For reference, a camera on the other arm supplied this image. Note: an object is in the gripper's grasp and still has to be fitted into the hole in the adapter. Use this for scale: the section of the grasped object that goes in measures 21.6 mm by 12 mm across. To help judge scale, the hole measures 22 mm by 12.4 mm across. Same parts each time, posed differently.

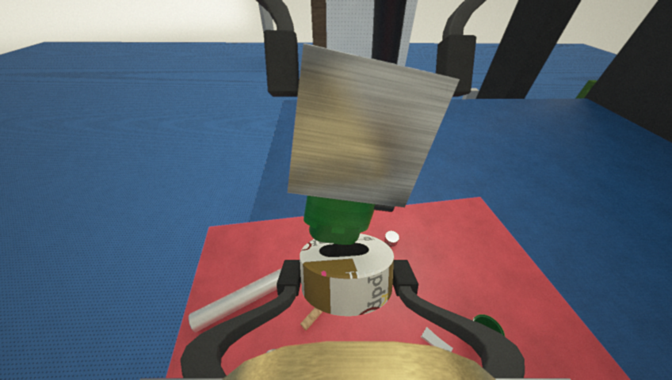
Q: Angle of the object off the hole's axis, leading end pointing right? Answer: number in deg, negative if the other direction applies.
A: -12
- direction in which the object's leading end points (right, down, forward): [-0.19, 0.84, 0.51]

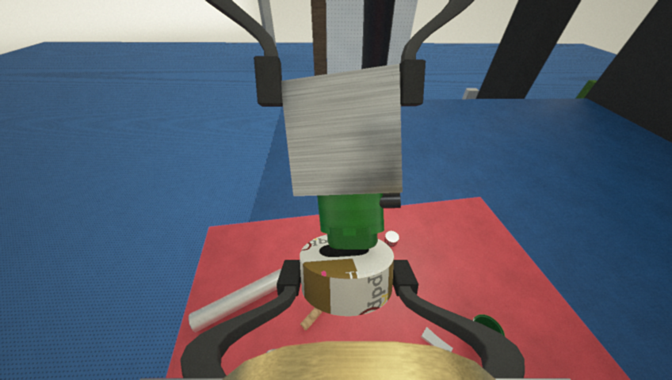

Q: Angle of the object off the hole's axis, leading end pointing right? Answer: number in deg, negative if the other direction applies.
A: 4
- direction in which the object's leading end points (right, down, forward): [0.08, 0.98, 0.19]

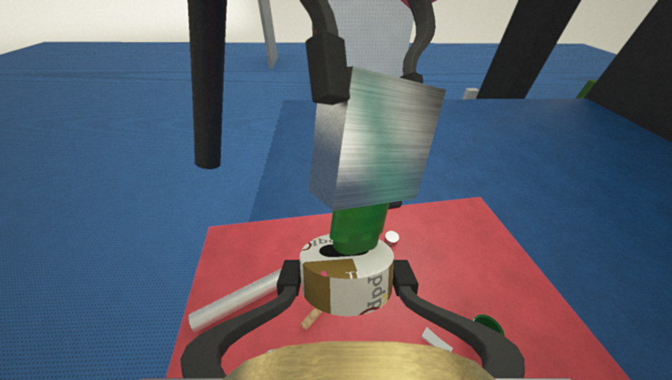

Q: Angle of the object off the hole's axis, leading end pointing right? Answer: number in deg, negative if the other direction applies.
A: -9
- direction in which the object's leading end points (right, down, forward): [-0.13, 0.93, 0.35]
